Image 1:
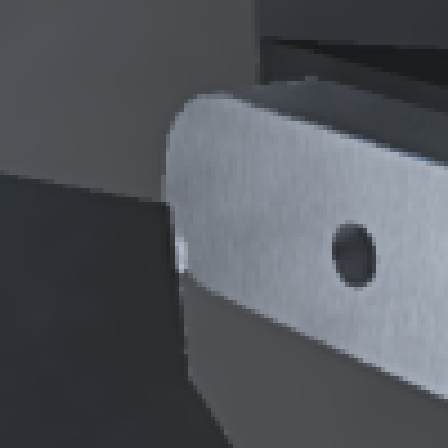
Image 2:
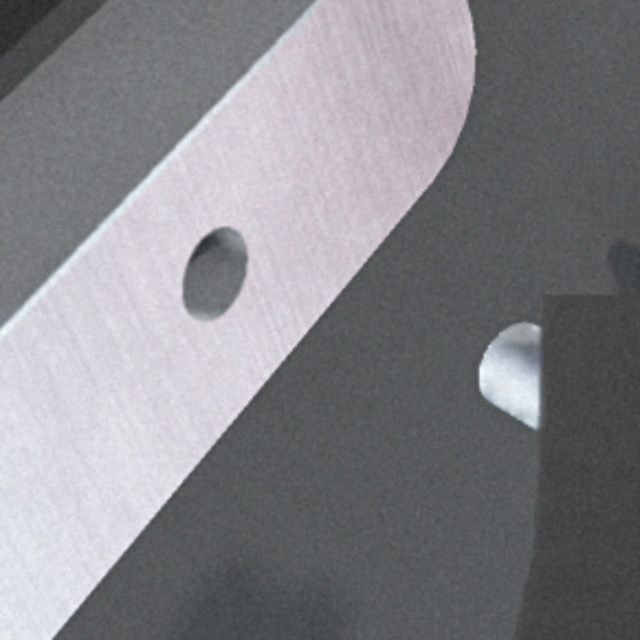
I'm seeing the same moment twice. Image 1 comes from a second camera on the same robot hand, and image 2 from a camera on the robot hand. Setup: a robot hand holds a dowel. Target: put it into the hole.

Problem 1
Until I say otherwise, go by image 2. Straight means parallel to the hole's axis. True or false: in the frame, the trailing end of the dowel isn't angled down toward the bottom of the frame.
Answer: False

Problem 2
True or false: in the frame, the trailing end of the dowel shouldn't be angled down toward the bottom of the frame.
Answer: True

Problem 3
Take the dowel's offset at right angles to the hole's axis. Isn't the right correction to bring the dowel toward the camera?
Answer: Yes

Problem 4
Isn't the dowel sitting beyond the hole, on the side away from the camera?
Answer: Yes

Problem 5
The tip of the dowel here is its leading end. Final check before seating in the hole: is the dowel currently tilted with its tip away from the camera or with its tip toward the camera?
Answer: It is tilted with its tip 12° away from the camera.

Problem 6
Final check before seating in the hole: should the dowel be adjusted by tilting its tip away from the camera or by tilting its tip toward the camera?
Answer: It should be adjusted by tilting its tip 12° toward the camera.

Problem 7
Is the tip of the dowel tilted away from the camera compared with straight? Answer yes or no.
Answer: yes
